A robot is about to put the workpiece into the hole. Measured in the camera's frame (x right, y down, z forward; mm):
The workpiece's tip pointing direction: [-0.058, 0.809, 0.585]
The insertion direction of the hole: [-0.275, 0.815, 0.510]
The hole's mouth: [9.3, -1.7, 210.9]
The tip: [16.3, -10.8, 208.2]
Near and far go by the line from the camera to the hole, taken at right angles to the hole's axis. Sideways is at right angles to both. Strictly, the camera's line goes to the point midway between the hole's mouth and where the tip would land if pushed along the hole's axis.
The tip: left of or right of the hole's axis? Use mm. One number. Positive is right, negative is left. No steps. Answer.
3.6
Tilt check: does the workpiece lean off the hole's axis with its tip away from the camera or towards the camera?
away
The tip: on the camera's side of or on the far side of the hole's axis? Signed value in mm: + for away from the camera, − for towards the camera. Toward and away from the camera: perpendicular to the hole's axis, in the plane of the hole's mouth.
3.5
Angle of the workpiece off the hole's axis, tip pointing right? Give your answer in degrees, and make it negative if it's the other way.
11
